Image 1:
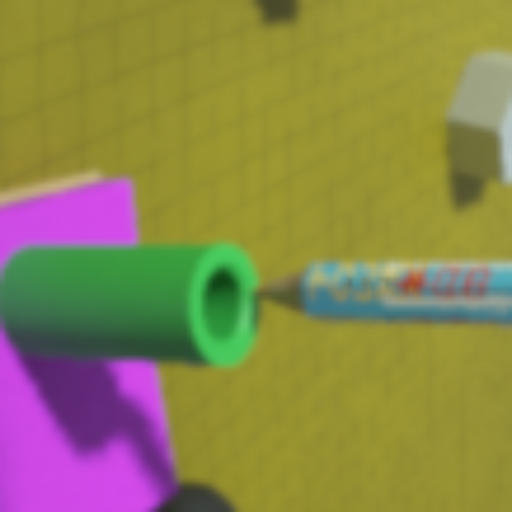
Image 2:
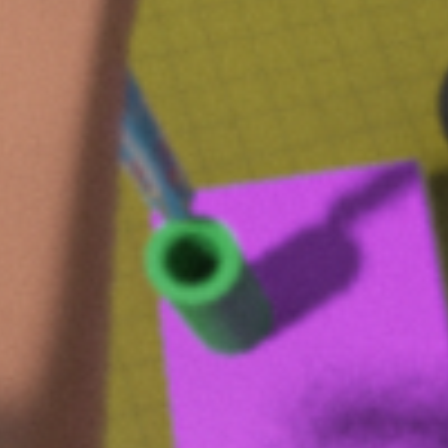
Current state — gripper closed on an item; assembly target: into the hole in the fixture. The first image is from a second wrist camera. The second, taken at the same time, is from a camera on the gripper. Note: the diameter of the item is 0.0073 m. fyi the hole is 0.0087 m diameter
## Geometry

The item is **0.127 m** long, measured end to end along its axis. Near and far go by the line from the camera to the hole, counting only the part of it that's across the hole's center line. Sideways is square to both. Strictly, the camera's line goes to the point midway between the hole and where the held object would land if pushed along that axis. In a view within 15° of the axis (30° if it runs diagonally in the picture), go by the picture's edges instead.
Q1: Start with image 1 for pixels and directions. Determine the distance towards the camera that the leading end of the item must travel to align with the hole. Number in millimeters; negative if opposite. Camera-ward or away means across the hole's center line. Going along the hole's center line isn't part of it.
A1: 5.6
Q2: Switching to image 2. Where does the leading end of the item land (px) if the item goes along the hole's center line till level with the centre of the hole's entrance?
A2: [186, 222]
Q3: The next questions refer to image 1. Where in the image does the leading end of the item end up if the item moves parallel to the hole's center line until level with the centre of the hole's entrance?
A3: [252, 291]
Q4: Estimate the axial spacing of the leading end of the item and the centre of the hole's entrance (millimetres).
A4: 0.1 mm
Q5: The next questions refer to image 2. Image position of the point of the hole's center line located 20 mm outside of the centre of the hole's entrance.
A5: [165, 216]
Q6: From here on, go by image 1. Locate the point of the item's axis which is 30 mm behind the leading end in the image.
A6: [458, 293]
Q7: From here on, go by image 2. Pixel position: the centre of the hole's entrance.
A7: [192, 257]
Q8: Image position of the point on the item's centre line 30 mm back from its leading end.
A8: [144, 151]
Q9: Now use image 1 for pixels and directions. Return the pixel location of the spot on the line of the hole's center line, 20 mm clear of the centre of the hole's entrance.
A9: [360, 308]
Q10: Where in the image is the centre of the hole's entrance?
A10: [226, 305]
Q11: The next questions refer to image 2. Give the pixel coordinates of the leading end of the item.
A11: [186, 221]
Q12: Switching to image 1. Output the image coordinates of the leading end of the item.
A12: [253, 291]
